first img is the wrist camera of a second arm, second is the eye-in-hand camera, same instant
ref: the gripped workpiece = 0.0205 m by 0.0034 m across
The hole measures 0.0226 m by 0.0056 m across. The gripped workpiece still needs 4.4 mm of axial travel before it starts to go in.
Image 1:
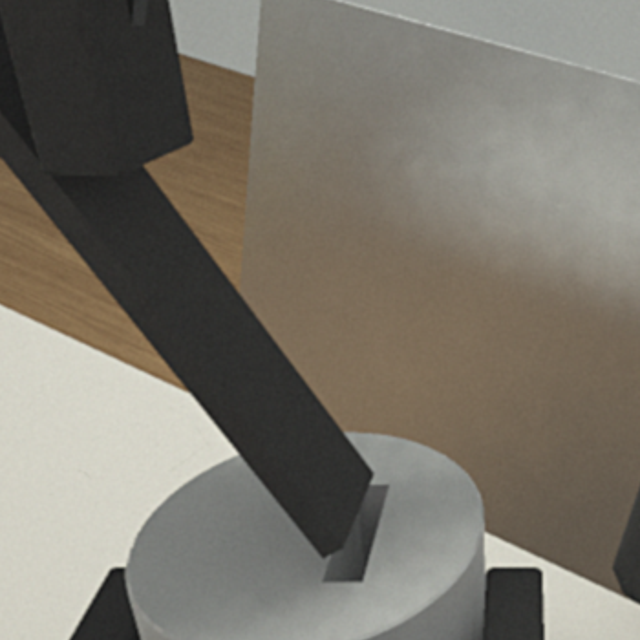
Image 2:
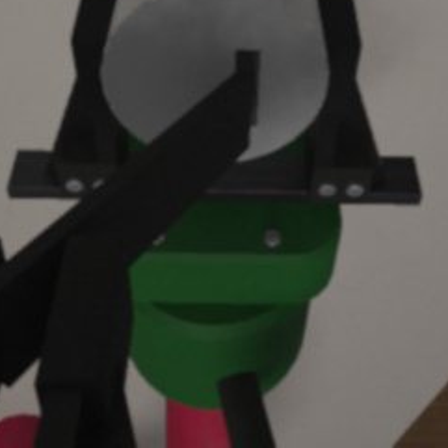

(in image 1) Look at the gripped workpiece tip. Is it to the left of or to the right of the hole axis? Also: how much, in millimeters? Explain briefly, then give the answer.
Tip at [351, 513], hole at [358, 529]
Gap along the axis ≈ 4.4 mm
Pushed straight in, it lands at [354, 537]
Its miss has a component of 5.4 px left
Scale that way ≈ 6.9 px/mm
Offset = 5.4 / 6.9 = 0.8 mm
So: 0.8 mm left

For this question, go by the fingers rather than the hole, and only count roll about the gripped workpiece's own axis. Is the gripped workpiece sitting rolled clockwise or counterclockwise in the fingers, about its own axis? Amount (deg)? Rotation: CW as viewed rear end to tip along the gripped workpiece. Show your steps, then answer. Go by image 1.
Across its tip, its midline runs from [341, 518] to [361, 508]
Square in the fingers, that would run from [341, 519] to [361, 507]
So it's rolled about 2° clockwise
So: 2° clockwise

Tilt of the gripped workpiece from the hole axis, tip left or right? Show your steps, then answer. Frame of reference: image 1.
Tip at [351, 513]
50 mm back along its center line: [125, 220]
If it were straight, that would be at [311, 168]
The difference has a component of 206.1 px left
At about 8.64 px/mm, that's 206.1 / 8.64 = 23.9 mm
Its rear end leans asin(23.9 / 50) = 29° that way, so its tip points right
So: Right

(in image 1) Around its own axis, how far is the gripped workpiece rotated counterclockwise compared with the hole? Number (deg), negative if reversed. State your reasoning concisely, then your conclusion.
Across its tip, its midline runs from [341, 518] to [361, 508]
Matched to the hole, that would run from [342, 518] to [361, 508]
So it's rolled about 1° counterclockwise
So: 1

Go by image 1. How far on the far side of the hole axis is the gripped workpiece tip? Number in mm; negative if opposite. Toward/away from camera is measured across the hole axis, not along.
-1.8

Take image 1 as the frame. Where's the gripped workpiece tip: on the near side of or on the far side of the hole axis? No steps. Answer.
Near side

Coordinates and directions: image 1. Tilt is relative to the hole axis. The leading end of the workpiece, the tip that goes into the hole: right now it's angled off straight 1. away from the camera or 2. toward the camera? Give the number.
2

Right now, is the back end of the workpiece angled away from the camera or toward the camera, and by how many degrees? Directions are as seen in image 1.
Away from the camera, 16 degrees
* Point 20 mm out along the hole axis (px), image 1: [345, 413]
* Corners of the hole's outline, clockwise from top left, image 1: [355, 485], [389, 485], [362, 582], [321, 582]
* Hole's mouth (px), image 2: [246, 89]
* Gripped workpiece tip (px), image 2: [245, 108]
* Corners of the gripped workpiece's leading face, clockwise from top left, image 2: [240, 67], [254, 71], [249, 147], [237, 142]
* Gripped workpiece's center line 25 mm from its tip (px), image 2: [182, 166]
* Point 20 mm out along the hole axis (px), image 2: [247, 150]
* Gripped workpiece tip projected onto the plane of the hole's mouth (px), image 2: [245, 95]

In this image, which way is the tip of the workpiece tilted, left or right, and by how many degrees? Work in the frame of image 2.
Right, 31 degrees
